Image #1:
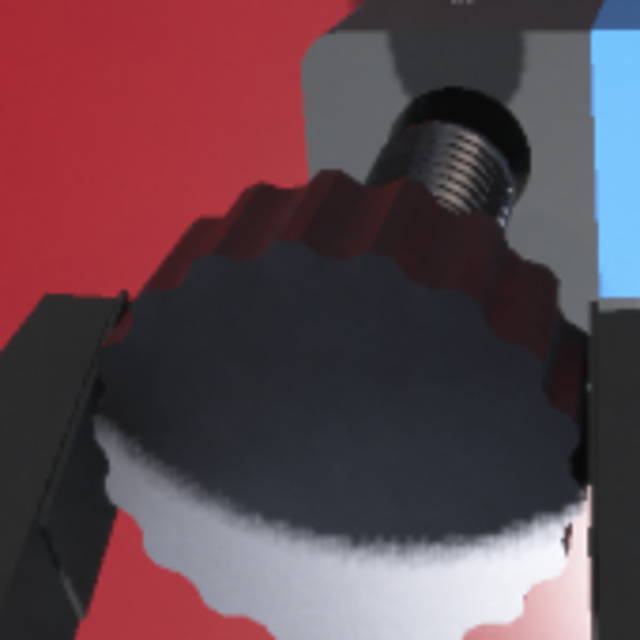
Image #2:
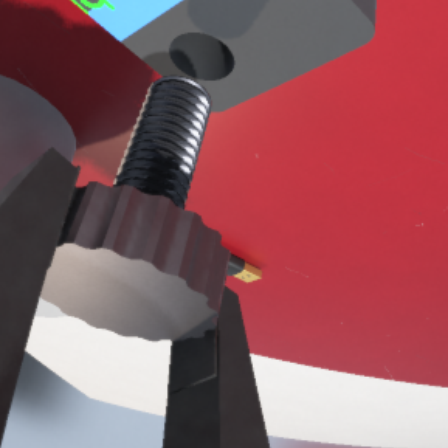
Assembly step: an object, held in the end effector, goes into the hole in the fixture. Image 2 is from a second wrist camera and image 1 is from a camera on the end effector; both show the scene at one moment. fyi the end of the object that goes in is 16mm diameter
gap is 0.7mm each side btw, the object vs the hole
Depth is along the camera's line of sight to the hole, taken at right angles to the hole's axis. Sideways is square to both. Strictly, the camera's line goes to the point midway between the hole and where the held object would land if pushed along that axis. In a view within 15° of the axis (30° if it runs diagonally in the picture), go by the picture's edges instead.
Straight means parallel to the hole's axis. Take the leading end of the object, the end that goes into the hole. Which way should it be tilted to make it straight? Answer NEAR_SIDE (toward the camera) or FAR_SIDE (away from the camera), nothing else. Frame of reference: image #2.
NEAR_SIDE

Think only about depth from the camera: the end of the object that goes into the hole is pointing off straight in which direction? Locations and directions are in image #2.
Away from the camera

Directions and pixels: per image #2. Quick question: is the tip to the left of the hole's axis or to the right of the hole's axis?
Left

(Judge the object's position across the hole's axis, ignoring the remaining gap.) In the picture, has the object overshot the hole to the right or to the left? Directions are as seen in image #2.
It has overshot to the left.

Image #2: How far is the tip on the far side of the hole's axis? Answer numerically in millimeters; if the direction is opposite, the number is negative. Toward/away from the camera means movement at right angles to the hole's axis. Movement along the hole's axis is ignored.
0.4
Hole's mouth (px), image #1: x=458, y=157
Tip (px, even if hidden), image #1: x=443, y=186
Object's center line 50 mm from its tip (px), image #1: x=342, y=437
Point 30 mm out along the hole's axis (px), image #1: x=402, y=246
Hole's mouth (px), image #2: x=201, y=57
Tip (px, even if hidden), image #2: x=180, y=97
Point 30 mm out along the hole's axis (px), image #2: x=168, y=150
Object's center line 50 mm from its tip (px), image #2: x=122, y=279
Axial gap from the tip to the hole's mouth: 14.2 mm
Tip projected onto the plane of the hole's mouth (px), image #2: x=195, y=56
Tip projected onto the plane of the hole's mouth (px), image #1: x=466, y=148

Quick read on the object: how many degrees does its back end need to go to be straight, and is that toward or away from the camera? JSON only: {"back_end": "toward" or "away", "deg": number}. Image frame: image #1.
{"back_end": "toward", "deg": 4}

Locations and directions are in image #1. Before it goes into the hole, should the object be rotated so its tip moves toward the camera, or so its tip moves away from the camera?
It should be rotated so its tip moves away from the camera.
